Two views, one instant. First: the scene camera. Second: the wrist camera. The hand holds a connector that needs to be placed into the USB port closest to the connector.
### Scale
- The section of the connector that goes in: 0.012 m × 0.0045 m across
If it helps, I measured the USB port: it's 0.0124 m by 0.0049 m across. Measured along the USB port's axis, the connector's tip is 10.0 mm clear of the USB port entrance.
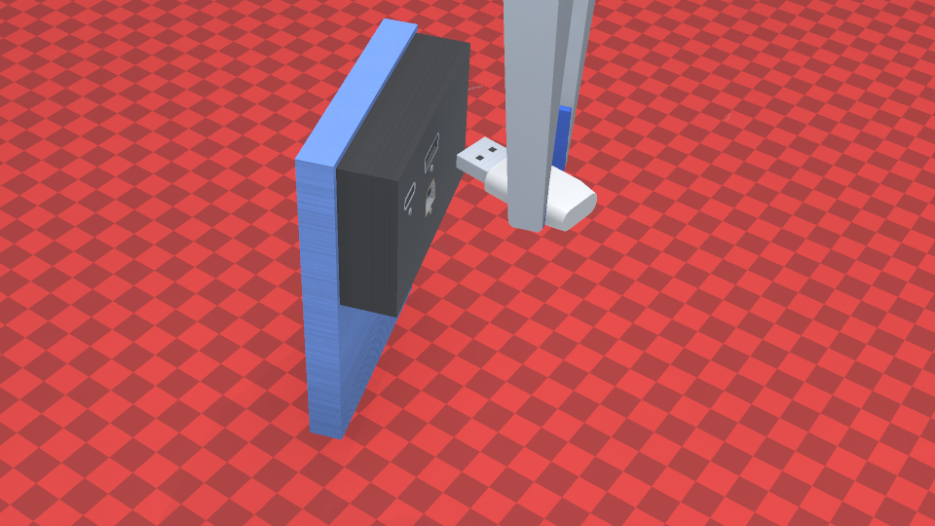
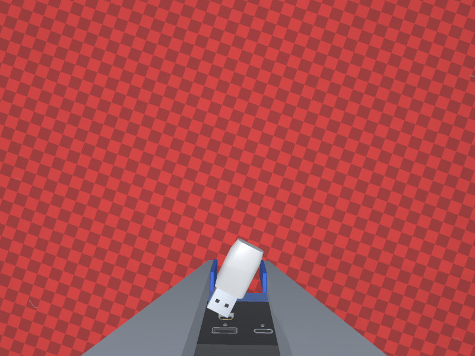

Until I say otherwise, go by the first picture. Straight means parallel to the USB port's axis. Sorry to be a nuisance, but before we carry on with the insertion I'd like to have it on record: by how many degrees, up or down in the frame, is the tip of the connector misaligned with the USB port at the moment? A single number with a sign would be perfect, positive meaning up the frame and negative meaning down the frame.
+15°
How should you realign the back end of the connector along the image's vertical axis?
Tilt it up
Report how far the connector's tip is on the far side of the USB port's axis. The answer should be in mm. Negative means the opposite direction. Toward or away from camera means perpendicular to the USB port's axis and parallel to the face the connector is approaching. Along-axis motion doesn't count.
3.0
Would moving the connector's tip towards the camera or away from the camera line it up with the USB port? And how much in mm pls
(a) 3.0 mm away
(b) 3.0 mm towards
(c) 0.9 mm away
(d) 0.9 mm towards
b
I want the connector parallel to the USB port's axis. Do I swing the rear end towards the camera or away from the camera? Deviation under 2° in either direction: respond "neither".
Away
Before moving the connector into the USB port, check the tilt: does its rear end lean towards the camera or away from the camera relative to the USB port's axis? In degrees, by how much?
21° towards
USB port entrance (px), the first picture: (431, 153)
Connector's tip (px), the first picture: (470, 151)
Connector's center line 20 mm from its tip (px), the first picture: (526, 182)
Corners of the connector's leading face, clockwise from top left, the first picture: (456, 154), (484, 135), (484, 149), (455, 167)
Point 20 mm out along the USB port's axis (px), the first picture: (501, 167)
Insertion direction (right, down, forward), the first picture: [-0.96, -0.21, 0.18]
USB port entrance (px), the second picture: (224, 330)
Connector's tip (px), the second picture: (217, 311)
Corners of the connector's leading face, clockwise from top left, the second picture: (207, 303), (227, 314), (227, 318), (206, 307)
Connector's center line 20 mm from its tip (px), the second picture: (234, 276)
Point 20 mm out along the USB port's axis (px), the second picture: (225, 291)
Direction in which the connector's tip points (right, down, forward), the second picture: [-0.45, 0.89, 0.02]
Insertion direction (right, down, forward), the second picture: [-0.01, 1.00, 0.00]
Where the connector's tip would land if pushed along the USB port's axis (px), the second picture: (217, 330)
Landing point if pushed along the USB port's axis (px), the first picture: (435, 144)
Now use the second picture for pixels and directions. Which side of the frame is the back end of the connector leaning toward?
Right
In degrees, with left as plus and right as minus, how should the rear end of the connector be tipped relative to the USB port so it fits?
+26°
